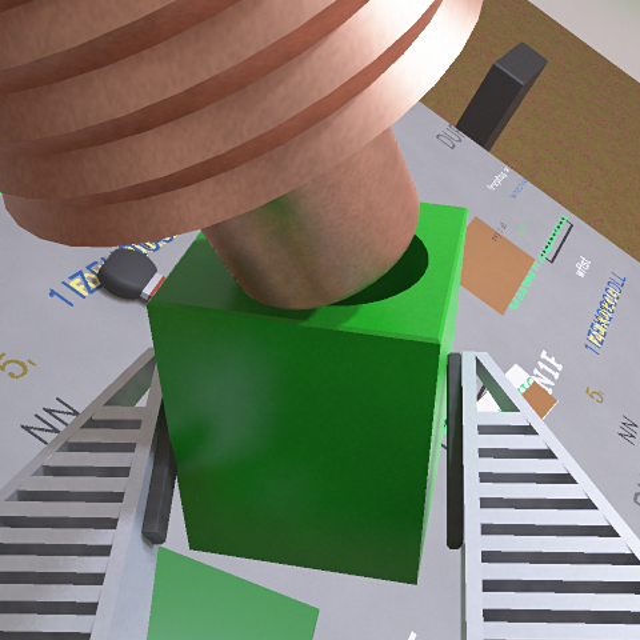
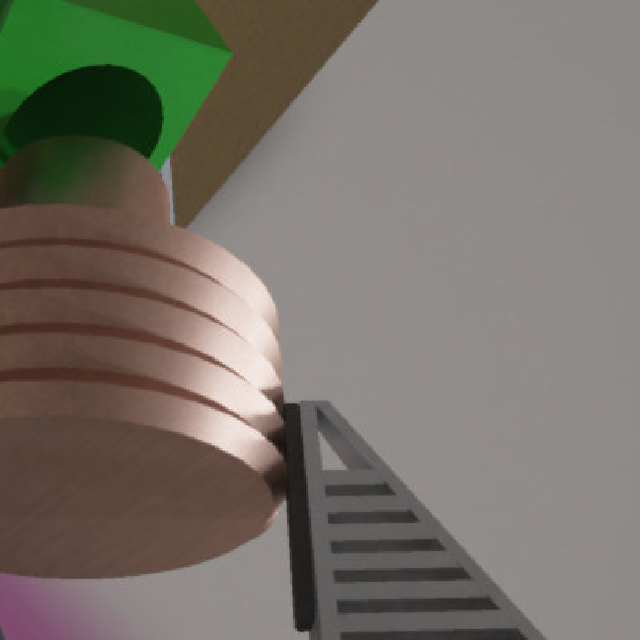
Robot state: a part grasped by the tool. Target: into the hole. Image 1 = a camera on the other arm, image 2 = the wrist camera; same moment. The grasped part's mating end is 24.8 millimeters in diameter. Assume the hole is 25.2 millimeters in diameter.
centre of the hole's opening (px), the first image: (334, 253)
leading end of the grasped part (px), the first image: (328, 238)
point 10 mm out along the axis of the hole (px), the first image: (334, 183)
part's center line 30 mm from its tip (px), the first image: (205, 13)
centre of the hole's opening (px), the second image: (83, 141)
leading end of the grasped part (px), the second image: (83, 195)
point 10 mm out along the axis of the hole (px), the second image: (111, 190)
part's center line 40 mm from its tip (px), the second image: (72, 444)
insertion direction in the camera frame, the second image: [-0.44, -0.80, 0.41]
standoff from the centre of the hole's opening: 5.1 mm
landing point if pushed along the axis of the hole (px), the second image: (69, 170)
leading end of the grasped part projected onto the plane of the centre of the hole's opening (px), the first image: (328, 274)
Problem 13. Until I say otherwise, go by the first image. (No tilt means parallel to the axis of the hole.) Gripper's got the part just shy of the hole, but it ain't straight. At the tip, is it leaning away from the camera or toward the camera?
Away
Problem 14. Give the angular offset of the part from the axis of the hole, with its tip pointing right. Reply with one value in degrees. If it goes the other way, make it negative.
23
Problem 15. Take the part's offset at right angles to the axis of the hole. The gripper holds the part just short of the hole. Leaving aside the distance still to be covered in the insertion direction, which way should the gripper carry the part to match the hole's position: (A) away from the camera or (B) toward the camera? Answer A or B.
A
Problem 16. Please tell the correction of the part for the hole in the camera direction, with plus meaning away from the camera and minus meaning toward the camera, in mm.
+5.2 mm
